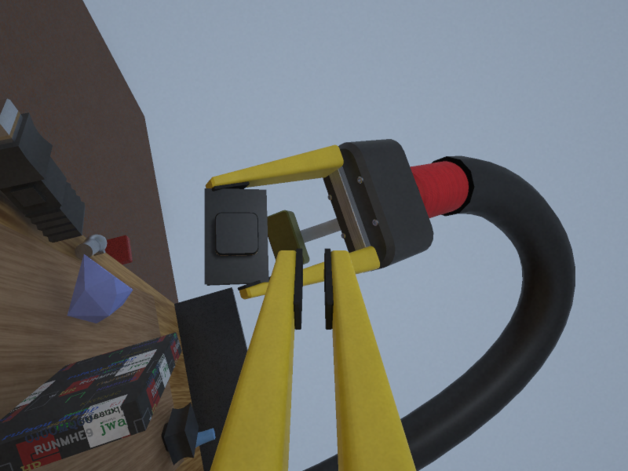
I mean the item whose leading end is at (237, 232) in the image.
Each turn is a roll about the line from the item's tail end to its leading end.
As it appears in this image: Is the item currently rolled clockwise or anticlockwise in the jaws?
Clockwise
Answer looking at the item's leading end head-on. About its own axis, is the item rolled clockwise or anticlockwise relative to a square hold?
Clockwise
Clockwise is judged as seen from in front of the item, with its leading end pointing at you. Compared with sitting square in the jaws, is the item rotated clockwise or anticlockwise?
Clockwise
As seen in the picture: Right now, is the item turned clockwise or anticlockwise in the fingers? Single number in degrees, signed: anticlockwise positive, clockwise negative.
-17
